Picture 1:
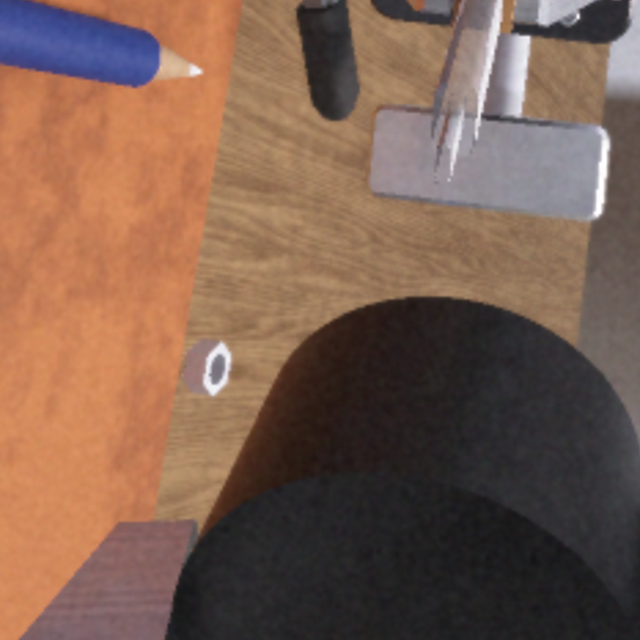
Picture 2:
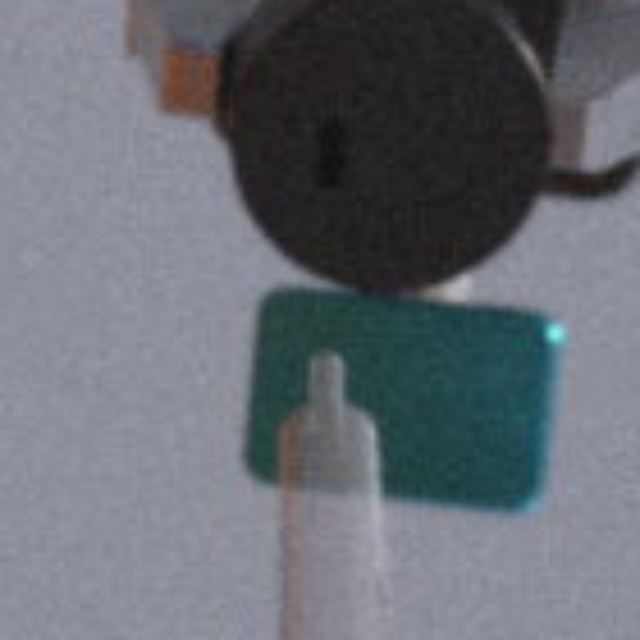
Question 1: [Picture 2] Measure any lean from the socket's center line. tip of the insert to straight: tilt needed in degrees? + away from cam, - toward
+8°
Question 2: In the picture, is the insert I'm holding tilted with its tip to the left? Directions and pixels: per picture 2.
No
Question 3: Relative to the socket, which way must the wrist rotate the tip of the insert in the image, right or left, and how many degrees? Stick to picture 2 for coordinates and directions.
Left, 2 degrees
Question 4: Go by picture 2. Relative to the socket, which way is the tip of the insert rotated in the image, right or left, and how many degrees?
Right, 2 degrees
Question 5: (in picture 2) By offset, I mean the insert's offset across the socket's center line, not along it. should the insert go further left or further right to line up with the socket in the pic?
further right
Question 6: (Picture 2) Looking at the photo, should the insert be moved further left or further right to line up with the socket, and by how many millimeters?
Further right, 3.0 mm
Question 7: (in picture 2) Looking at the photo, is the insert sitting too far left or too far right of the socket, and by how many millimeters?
Too far left, 3.0 mm
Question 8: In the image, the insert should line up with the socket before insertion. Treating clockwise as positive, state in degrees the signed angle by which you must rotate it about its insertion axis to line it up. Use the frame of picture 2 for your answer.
+7°
